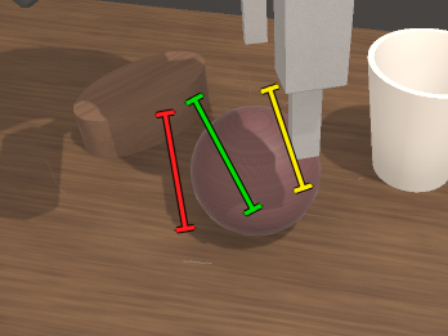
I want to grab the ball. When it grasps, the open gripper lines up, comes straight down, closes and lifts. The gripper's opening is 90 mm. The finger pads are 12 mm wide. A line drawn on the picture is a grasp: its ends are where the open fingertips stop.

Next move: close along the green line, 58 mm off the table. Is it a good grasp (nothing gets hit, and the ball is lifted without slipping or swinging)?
No.
